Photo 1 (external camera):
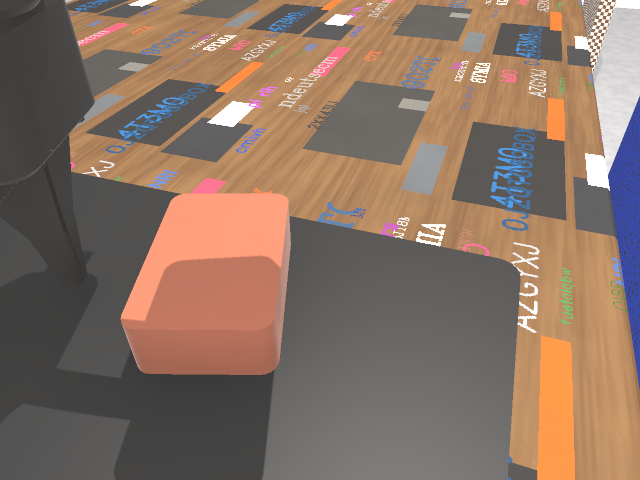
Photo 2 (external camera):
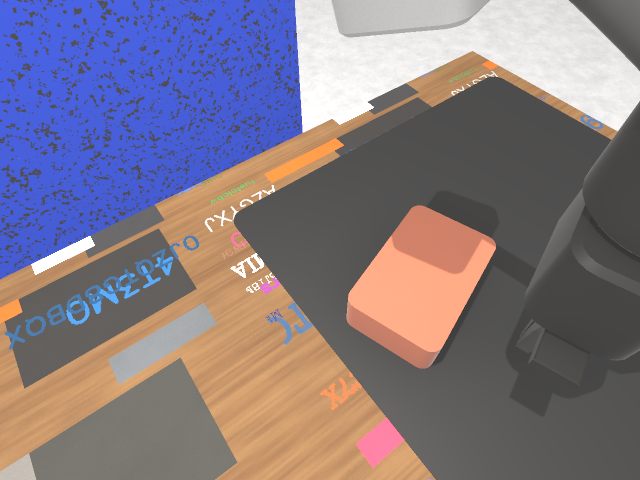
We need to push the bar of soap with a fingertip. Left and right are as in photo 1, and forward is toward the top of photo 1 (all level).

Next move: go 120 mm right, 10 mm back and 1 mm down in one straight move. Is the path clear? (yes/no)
no
